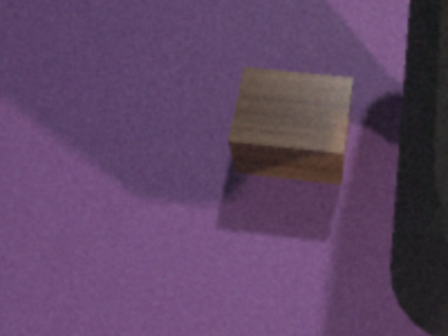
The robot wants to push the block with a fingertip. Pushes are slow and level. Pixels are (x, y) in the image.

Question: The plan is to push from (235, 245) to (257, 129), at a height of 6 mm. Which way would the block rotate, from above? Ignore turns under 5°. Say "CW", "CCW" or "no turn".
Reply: CW
